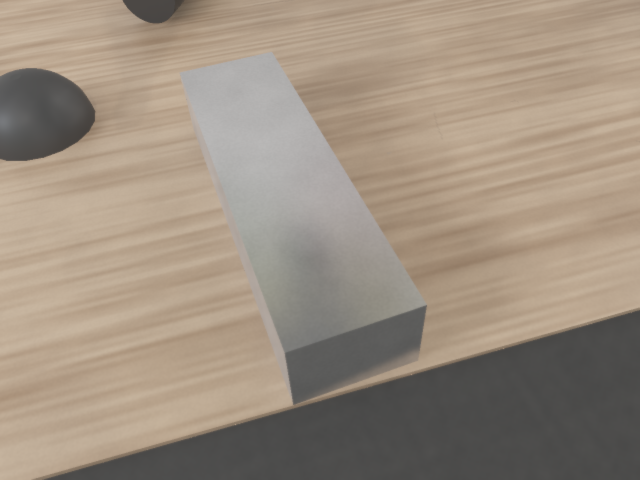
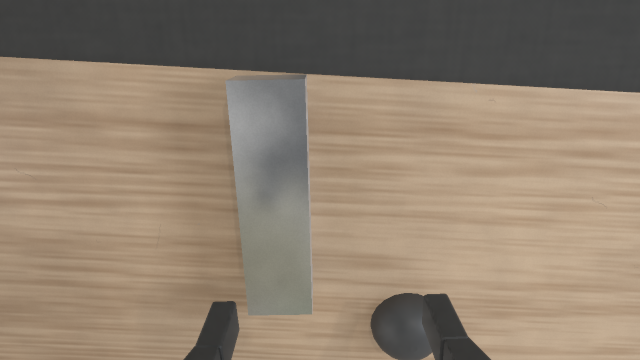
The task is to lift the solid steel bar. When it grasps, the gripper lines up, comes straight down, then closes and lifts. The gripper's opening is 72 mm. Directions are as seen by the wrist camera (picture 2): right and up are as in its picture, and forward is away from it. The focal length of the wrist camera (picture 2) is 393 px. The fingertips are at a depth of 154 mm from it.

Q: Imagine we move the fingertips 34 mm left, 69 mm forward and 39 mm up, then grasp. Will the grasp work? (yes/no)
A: yes

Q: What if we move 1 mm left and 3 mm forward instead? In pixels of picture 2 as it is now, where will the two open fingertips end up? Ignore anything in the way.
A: (238, 313) and (418, 307)

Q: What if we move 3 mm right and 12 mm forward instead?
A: (252, 306) and (423, 300)

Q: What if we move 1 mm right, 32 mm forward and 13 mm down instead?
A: (254, 320) and (407, 314)

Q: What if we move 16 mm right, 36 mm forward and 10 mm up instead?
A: (286, 269) and (435, 263)

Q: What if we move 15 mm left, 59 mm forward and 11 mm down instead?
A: (232, 298) and (365, 293)

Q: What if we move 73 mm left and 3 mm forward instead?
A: (57, 313) and (236, 307)

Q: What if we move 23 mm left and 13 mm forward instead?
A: (190, 305) and (360, 299)
